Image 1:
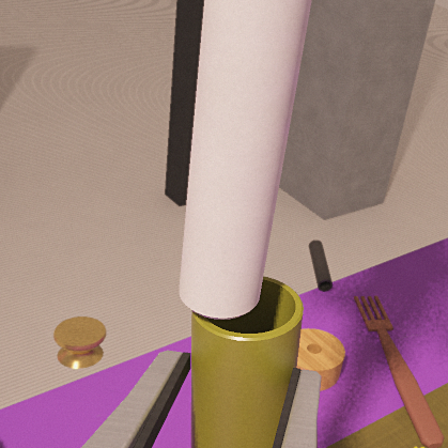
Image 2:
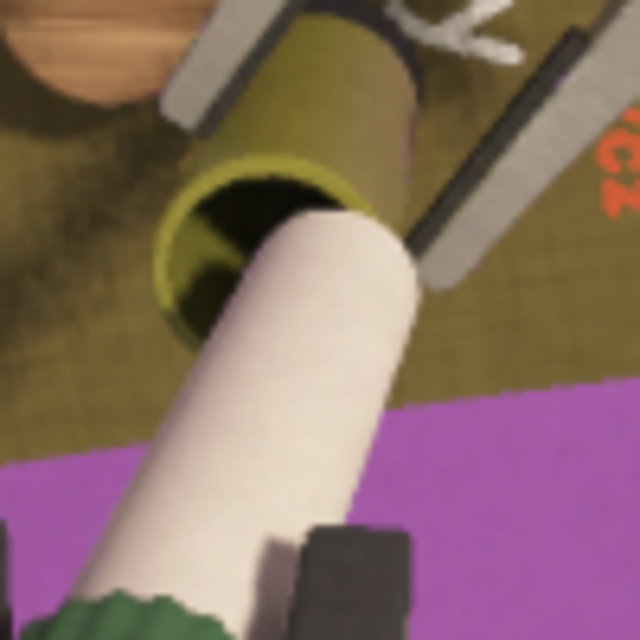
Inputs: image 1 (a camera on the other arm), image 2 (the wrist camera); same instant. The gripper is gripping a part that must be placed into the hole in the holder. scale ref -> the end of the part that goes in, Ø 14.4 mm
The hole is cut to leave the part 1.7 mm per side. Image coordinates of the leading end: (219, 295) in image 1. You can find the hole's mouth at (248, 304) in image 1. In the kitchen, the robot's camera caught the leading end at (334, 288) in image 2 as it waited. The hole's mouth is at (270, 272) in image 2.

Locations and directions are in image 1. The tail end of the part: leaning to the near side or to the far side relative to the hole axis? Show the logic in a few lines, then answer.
If it were straight, the part would be seen about 53° from end-on
It's seen about 50° from end-on
Its tail end leans 53 - 50 = 3° to the near side, so its leading end points to the far side
Answer: near side
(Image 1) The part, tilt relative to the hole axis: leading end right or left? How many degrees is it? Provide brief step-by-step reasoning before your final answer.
Leading end at (219, 295)
50 mm back along its center line: (254, 32)
If it were straight, that would be at (228, 21)
The difference has a component of 26.6 px right
At about 7.15 px/mm, that's 26.6 / 7.15 = 3.7 mm
Its tail end leans asin(3.7 / 50) = 4° that way, so its leading end points left
Answer: left, 4°
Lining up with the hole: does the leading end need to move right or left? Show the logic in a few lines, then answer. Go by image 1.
Leading end at (219, 295), hole at (248, 304)
Gap along the axis ≈ 3.2 mm
Pushed straight in, it lands at (219, 309)
Its miss has a component of 29.6 px left
Scale that way ≈ 5.44 px/mm
Offset = 29.6 / 5.44 = 5.4 mm
Answer: right
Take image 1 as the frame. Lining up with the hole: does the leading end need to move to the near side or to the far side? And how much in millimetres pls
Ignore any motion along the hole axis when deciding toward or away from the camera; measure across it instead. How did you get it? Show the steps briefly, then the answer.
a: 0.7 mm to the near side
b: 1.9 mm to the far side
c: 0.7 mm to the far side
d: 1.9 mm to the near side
Image 1: leading end at (219, 295), hole at (248, 304)
Image 2: leading end at (334, 288), hole at (270, 272)
Let g be the gap along the axis, d the offset away from image 1's camera, and s the offset to the right in image 1
s ≈ -5.4 mm
In image 1 it looks 1.3 mm out along the axis: 0.8 g + 0.6 d + 0.02 s = 1.3
In image 2 it looks 0.0 mm out along the axis: 0.35 g + 0.93 d - 0.12 s = 0.0
Solving: g = 3.2 mm, d = -1.9 mm
Answer: b
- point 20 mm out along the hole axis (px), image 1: (254, 214)
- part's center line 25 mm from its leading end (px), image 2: (296, 373)
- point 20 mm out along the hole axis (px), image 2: (247, 356)
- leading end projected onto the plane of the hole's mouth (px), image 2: (337, 275)
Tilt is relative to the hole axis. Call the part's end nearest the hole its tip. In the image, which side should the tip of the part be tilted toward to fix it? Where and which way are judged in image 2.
Left
